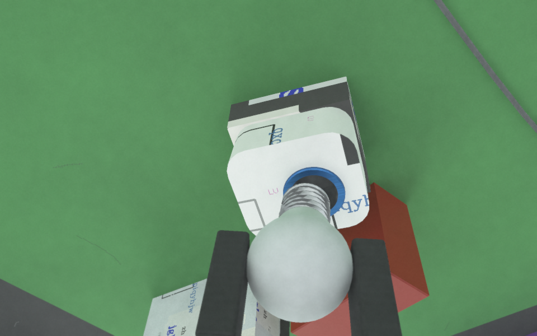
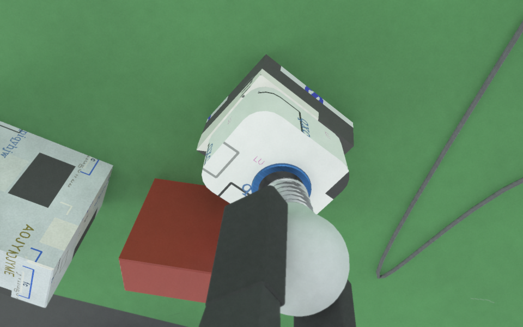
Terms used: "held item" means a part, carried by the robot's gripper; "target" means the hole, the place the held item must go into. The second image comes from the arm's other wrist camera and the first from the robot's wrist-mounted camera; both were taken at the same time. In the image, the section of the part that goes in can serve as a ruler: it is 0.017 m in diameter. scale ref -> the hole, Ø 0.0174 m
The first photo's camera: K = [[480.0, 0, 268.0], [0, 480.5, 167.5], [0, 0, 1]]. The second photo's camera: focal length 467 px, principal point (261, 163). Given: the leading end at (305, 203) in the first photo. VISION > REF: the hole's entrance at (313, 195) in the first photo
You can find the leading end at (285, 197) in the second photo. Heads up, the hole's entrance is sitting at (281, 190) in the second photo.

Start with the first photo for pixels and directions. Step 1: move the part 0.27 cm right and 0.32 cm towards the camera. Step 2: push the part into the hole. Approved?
No. That move goes the wrong way. Swing the part's back end 6 deg away from the camera, pivoting on its leading end. Shift the part 0.27 cm right and 0.32 cm away from the camera. Then guide it straight in.
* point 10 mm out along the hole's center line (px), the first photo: (313, 211)
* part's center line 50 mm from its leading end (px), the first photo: (295, 301)
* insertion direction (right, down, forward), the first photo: [0.09, -0.51, 0.85]
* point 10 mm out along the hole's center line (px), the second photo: (282, 206)
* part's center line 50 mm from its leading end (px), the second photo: (303, 298)
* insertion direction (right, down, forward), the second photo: [0.01, -0.53, 0.85]
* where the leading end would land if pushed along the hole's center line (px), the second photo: (284, 181)
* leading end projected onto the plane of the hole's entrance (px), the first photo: (306, 188)
